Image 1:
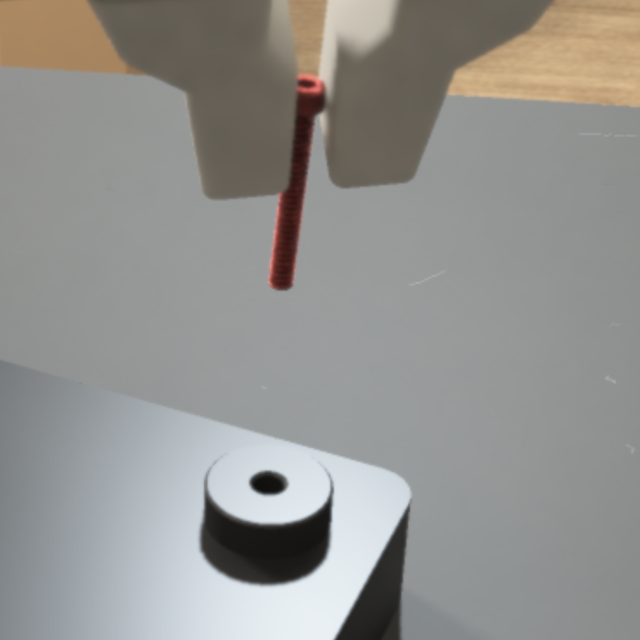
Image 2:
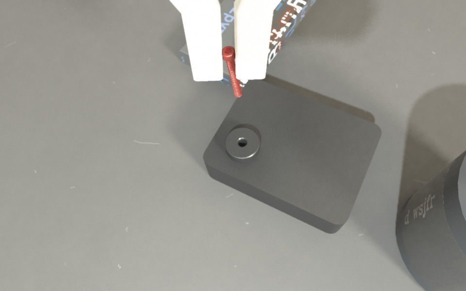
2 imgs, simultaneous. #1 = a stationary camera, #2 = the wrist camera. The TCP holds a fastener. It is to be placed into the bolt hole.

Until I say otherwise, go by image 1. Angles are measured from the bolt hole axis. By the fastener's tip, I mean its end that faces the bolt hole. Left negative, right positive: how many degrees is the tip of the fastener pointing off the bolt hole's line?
-4°

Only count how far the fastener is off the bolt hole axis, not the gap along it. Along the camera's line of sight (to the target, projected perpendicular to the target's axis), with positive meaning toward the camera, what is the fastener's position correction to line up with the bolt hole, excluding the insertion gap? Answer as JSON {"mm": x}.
{"mm": -4.6}

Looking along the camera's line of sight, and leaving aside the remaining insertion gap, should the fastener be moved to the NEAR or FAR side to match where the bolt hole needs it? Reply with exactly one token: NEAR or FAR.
FAR
